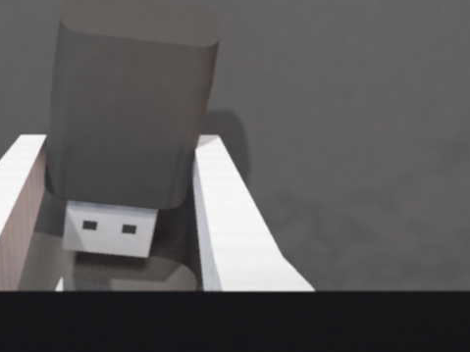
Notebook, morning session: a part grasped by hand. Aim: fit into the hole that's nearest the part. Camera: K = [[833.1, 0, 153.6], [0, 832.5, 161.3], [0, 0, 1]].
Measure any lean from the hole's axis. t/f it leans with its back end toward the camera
true
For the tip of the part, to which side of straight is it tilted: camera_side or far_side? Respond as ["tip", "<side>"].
["tip", "far_side"]
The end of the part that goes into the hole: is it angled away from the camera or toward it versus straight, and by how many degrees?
Away from the camera, 5°
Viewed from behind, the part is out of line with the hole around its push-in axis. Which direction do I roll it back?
Clockwise
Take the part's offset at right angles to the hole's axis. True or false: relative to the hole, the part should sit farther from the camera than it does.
True
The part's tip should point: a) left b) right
b
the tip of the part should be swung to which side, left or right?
right
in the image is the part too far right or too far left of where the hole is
too far right
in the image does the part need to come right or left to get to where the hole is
left
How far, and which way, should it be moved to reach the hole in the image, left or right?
1 mm left
